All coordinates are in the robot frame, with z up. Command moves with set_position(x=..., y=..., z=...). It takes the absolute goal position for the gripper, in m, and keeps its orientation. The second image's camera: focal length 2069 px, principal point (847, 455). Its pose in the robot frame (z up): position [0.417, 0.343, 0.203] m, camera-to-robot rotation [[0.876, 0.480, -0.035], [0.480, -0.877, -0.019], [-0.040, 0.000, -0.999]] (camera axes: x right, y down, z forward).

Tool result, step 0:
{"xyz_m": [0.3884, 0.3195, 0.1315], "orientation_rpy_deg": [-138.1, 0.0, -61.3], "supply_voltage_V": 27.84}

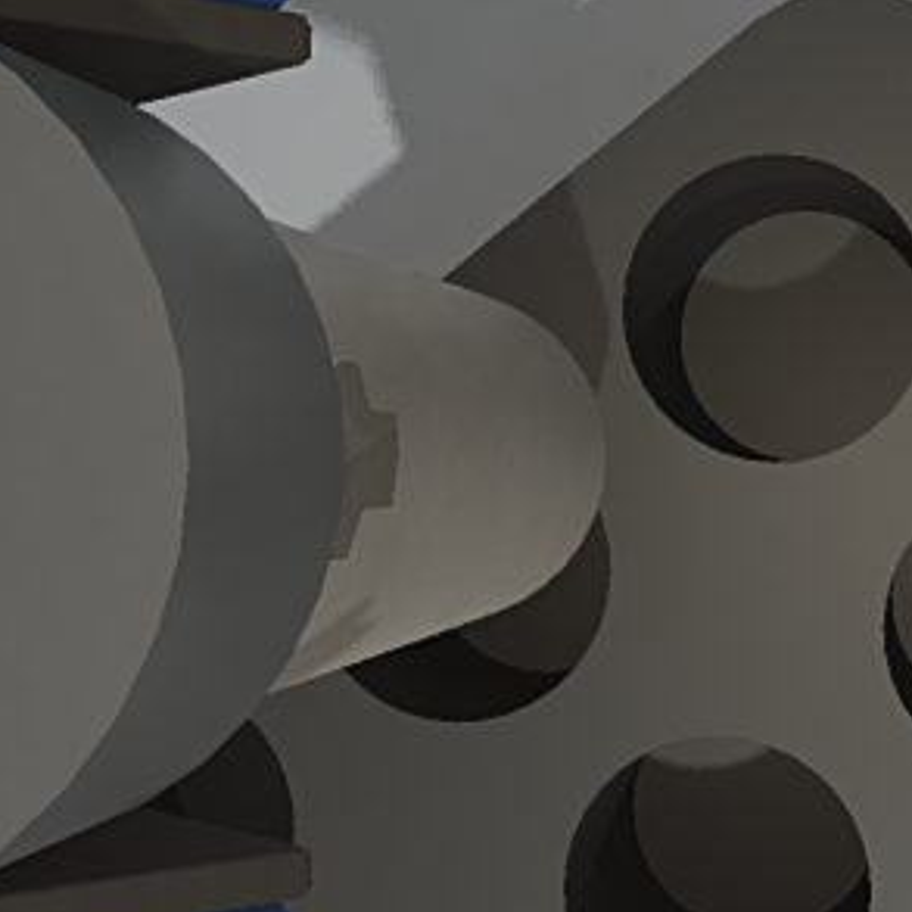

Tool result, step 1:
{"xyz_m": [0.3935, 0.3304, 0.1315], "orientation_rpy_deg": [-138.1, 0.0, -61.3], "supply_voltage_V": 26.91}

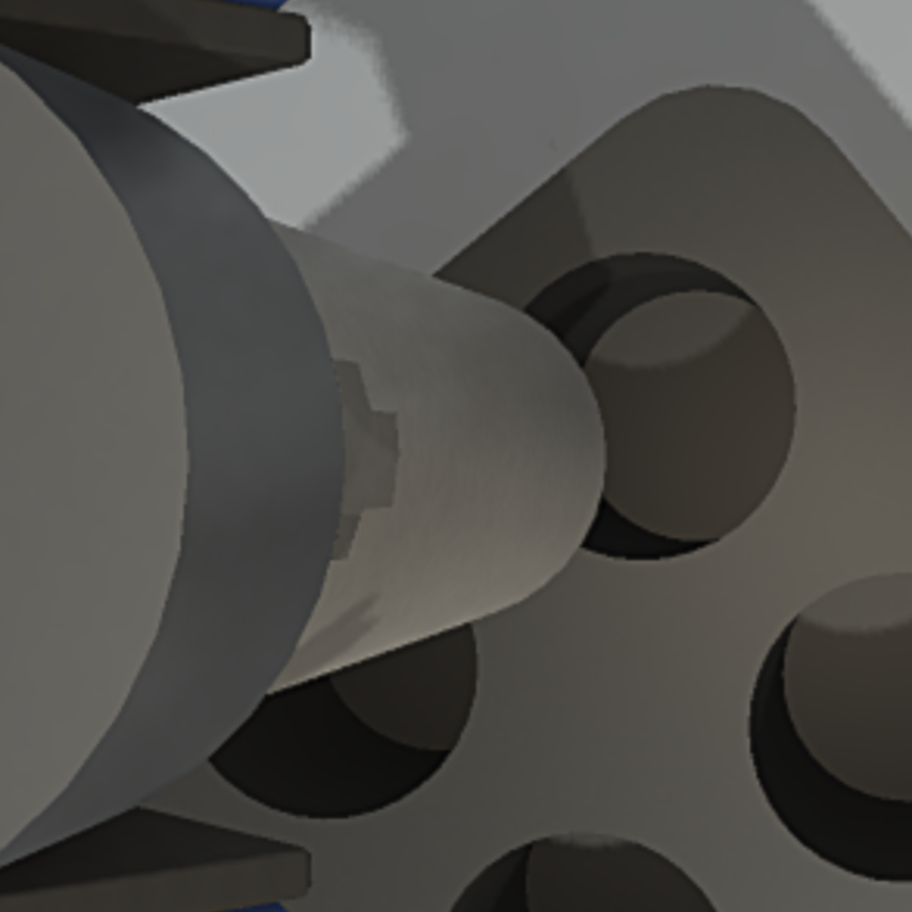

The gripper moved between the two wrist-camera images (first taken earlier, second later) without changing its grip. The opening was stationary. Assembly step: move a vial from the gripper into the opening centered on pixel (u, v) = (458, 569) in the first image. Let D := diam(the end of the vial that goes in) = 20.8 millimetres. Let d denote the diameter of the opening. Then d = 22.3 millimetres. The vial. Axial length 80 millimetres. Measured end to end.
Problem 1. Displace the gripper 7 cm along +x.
set_position(x=0.4635, y=0.3304, z=0.1315)
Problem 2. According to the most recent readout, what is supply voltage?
26.91 V
